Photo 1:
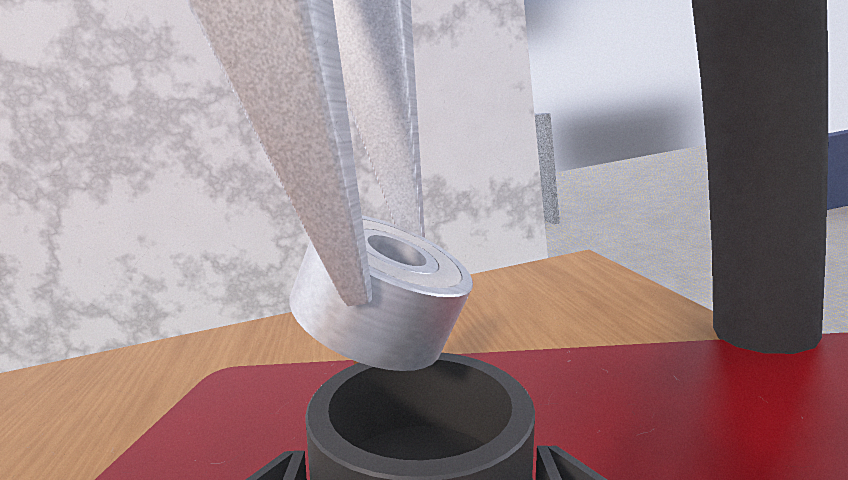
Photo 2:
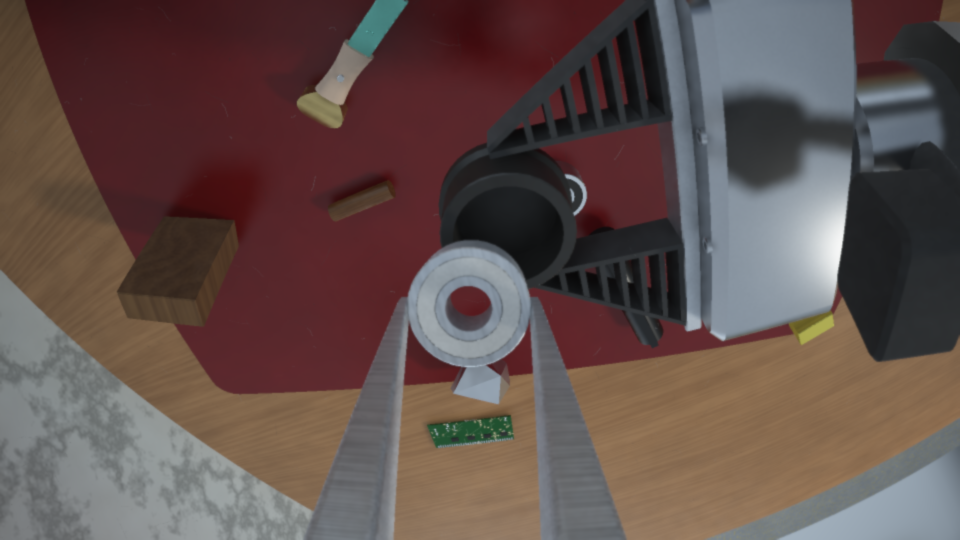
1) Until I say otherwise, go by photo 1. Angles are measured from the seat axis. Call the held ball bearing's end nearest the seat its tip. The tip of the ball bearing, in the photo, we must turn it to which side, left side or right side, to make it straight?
right
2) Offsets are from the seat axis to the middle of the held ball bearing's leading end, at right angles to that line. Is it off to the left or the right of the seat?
left
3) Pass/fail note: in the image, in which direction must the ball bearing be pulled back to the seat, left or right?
Right
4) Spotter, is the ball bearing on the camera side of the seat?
No
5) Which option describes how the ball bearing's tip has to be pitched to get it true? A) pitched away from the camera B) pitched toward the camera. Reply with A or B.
B
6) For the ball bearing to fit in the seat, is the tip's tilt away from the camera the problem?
Yes
